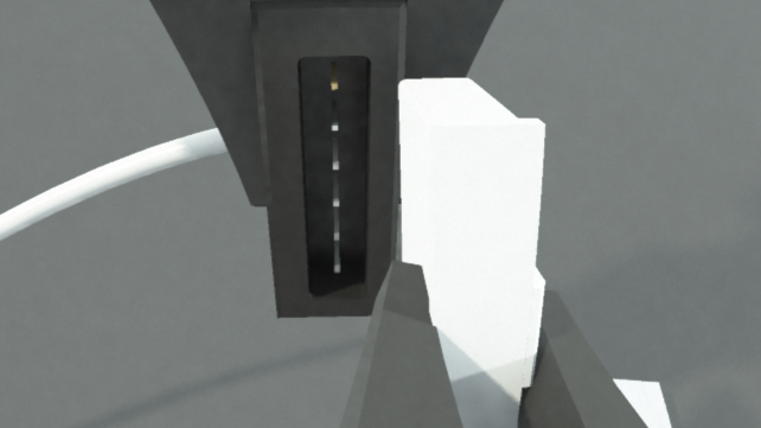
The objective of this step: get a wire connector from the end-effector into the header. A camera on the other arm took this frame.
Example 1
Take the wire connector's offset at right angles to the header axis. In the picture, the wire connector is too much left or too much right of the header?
Too much right
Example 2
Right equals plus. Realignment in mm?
-12 mm
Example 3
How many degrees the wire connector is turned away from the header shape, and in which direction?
2° counterclockwise
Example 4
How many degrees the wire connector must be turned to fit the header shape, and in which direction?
2° clockwise
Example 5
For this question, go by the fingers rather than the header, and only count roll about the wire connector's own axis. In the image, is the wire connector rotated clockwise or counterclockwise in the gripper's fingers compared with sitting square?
counterclockwise
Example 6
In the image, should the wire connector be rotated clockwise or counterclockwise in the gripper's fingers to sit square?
clockwise
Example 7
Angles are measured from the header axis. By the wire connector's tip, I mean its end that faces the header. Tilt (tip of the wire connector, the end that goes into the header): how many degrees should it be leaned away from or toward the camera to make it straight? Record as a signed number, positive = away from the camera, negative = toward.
-12°
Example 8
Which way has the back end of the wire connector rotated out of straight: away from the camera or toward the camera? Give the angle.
Toward the camera, 12°
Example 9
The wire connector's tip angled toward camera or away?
away
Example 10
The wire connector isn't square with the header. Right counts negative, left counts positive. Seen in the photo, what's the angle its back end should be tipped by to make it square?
3°
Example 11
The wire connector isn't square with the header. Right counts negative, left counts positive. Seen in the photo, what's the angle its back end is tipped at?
-3°
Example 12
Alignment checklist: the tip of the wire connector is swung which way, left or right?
left
